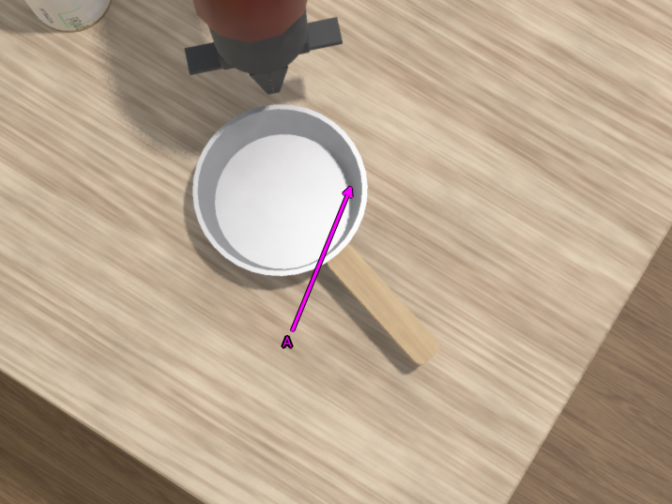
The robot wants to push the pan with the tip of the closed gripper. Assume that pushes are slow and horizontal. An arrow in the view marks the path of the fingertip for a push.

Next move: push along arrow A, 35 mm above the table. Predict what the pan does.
It slides, and turns counterclockwise by about 40° (seen from above).
